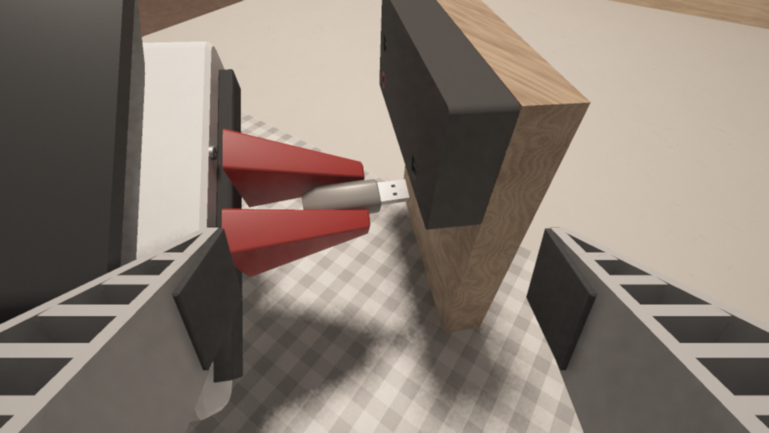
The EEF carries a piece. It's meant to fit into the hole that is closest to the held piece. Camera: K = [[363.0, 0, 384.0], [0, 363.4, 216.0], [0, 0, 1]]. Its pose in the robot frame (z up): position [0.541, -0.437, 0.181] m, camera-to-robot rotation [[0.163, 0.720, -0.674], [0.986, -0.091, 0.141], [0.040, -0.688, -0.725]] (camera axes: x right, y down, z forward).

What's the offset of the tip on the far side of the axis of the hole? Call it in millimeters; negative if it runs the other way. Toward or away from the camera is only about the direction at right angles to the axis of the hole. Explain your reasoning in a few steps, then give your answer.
Tip at [406, 191], hole at [413, 167]
Gap along the axis ≈ 2.2 mm
Pushed straight in, it lands at [411, 191]
Its miss has a component of 4.3 px away from the camera
Scale that way ≈ 0.56 px/mm
Offset = 4.3 / 0.56 = 7.7 mm
=> 7.7

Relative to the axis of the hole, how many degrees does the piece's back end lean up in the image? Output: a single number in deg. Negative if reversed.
-3

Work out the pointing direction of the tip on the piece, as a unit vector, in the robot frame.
[-0.08, 1.00, -0.01]

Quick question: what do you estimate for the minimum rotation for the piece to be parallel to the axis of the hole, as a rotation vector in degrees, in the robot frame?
[0, 0, -5]

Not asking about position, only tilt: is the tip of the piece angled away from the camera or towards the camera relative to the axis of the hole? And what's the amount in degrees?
Away, 4°

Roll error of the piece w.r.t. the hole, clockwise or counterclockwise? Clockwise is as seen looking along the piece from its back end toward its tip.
Clockwise

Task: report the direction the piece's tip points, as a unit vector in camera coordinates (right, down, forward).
[0.97, -0.14, 0.20]

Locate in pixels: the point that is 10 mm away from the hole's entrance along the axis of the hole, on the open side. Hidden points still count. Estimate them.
[388, 169]
